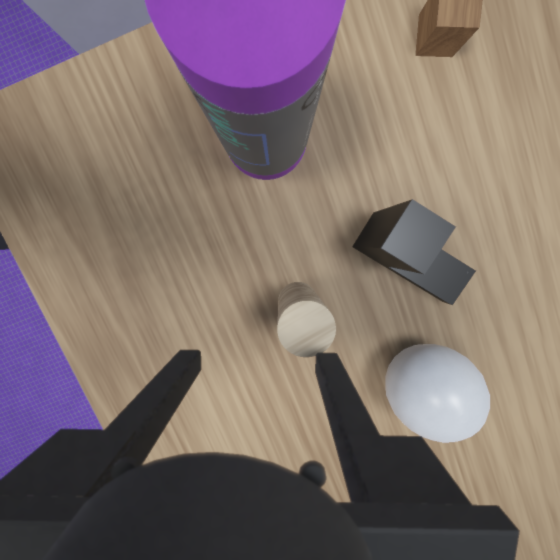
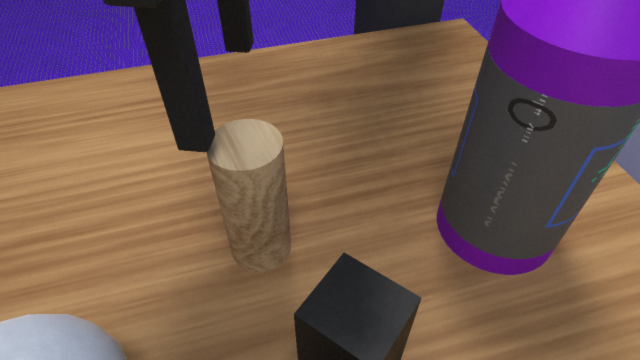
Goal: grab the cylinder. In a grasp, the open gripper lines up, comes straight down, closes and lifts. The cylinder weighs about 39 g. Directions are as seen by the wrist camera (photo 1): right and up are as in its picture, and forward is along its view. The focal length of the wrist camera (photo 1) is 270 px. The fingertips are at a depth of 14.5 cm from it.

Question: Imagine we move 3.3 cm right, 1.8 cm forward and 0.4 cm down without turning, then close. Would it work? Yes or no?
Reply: No
